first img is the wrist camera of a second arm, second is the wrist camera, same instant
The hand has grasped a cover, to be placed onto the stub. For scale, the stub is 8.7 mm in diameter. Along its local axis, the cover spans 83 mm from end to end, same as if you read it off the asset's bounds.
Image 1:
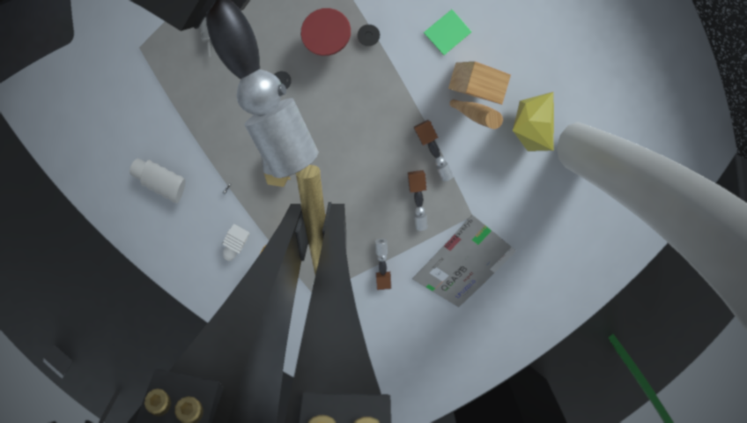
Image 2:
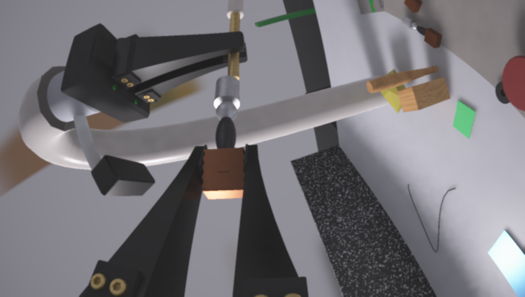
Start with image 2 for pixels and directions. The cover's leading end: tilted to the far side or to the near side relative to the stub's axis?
Far side

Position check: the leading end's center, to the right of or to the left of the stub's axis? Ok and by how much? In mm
4.0 mm left

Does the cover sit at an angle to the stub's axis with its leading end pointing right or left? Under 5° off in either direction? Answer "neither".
neither

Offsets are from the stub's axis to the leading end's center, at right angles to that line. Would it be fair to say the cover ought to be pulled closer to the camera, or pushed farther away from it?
pushed

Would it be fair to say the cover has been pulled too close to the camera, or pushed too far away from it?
pulled
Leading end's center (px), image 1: (295, 163)
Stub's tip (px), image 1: (307, 171)
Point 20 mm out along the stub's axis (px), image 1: (300, 119)
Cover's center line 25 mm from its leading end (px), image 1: (261, 96)
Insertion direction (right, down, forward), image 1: [0.00, 0.77, 0.64]
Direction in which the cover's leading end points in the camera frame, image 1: [0.33, 0.76, 0.56]
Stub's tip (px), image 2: (233, 78)
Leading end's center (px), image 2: (227, 83)
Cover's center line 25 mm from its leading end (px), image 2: (226, 110)
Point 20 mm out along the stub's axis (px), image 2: (233, 103)
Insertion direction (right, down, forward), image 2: [-0.03, -0.98, 0.18]
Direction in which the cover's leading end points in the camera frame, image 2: [-0.06, -0.87, 0.49]
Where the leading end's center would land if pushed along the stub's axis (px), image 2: (228, 77)
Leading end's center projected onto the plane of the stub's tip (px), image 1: (297, 177)

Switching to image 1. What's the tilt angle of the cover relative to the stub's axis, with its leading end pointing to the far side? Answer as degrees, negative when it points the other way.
-8.2

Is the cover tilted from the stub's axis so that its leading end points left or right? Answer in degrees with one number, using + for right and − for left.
17.6

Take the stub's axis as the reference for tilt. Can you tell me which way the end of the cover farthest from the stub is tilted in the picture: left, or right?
Left
